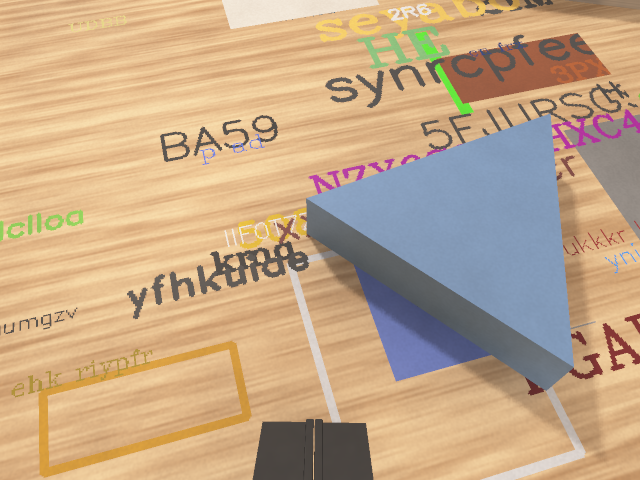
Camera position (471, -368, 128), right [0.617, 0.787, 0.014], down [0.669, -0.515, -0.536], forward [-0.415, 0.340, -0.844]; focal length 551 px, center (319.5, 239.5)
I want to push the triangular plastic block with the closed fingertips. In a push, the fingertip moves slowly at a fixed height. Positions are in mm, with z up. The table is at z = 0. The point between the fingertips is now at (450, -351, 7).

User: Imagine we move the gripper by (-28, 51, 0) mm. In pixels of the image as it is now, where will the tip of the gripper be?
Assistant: (402, 228)

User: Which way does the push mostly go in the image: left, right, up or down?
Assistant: up

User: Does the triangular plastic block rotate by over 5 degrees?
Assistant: Yes.

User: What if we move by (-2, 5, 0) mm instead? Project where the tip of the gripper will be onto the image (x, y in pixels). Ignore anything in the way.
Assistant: (326, 414)

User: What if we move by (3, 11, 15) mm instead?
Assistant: (368, 395)
